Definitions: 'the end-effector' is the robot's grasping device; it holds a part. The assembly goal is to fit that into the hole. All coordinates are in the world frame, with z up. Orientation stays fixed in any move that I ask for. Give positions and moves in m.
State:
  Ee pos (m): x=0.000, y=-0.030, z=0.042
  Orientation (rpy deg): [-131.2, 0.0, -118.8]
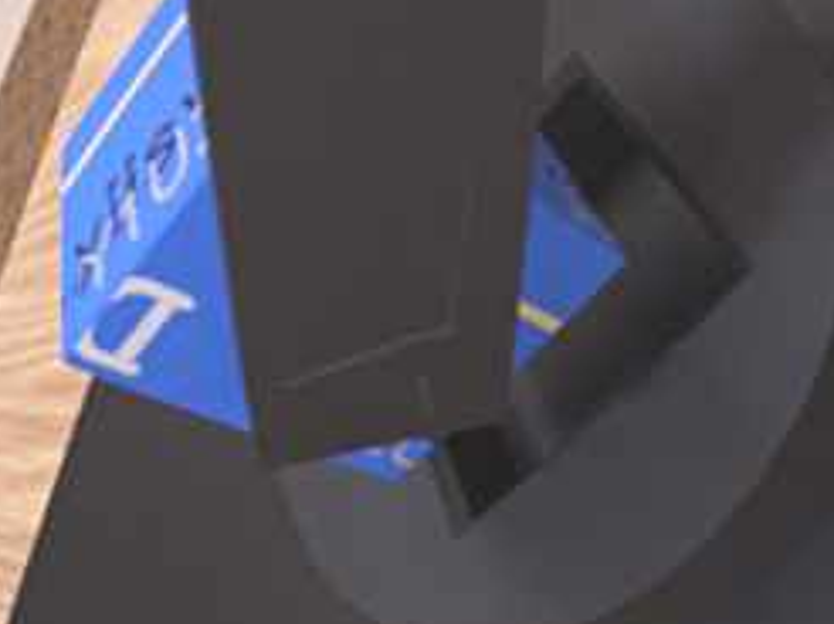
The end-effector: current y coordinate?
-0.030

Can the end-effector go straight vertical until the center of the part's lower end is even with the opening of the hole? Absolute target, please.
x=0.000, y=-0.030, z=0.033

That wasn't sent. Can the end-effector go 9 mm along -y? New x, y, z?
x=0.000, y=-0.039, z=0.042
